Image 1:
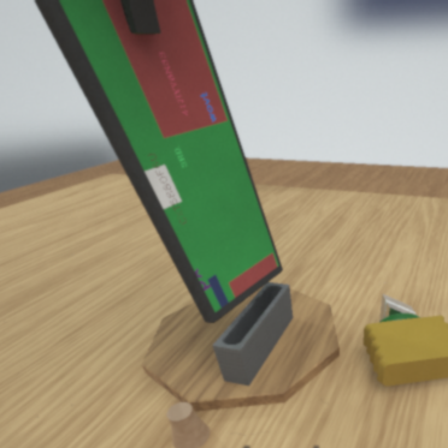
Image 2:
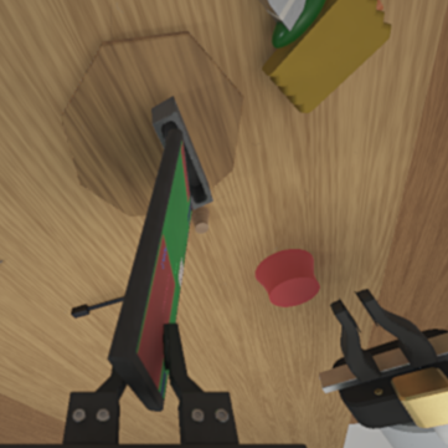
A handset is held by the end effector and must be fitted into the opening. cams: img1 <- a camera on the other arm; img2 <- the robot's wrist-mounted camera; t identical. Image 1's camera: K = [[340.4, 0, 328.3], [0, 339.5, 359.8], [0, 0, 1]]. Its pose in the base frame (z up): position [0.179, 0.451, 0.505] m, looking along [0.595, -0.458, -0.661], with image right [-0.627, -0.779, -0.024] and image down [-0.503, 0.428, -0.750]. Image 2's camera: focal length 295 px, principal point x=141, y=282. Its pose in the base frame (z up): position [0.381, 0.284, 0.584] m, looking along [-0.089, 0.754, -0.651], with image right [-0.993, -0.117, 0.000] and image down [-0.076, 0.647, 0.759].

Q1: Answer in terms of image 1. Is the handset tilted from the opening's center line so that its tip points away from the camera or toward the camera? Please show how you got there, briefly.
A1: If it were straight, the handset would be seen about 61° from end-on
It's seen about 68° from end-on
Its tail end leans 68 - 61 = 7° away from the camera, so its tip points toward the camera
Answer: Toward
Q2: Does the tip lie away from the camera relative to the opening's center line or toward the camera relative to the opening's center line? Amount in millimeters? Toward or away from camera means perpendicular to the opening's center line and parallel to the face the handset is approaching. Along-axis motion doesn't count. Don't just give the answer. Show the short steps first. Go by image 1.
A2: Image 1: tip at x=247, y=294, opening at x=255, y=311
Image 2: tip at x=181, y=175, opening at x=186, y=167
Let g be the gap along the axis, d the offset away from image 1's camera, and s the offset to the right in image 1
s ≈ -2.4 mm
In image 1 it looks 10.0 mm out along the axis: 0.85 g + 0.53 d = 10.0
In image 2 it looks 4.2 mm out along the axis: 0.49 g - 0.64 d - 0.6 s = 4.2
Solving: g = 9.8 mm, d = 3.2 mm
Answer: 3.2 mm away
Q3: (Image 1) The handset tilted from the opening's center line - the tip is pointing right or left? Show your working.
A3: Tip at x=247, y=294
50 mm back along its center line: x=209, y=203
If it were straight, that would be at x=228, y=202
The difference has a component of 19.3 px left
At about 2.13 px/mm, that's 19.3 / 2.13 = 9.1 mm
Its tail end leans asin(9.1 / 50) = 10° that way, so its tip points right
Answer: Right
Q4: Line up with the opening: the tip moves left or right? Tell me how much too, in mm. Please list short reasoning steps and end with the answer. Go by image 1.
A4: Tip at x=247, y=294, opening at x=255, y=311
Gap along the axis ≈ 9.8 mm
Pushed straight in, it lands at x=250, y=308
Its miss has a component of 4.1 px left
Scale that way ≈ 1.72 px/mm
Offset = 4.1 / 1.72 = 2.4 mm
Answer: 2.4 mm right
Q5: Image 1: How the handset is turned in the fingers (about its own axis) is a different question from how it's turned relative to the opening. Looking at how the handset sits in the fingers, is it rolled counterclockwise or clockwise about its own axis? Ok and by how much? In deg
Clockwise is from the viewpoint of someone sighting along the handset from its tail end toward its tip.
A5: 13 degrees counterclockwise
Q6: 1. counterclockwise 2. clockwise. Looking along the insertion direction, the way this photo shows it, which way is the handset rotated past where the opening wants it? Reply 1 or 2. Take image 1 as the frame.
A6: 2
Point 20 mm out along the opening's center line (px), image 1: x=249, y=280
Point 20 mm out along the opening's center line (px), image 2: x=189, y=183
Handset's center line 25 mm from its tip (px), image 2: x=176, y=200
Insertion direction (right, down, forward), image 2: [0.00, -0.76, 0.65]
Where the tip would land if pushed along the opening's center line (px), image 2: x=180, y=167
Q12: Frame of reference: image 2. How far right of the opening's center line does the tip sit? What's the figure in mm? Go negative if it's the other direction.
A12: -3.9
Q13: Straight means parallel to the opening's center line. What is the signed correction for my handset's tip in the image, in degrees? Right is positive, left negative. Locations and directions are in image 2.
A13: -12°
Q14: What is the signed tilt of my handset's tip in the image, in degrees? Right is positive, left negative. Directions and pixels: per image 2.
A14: 12°
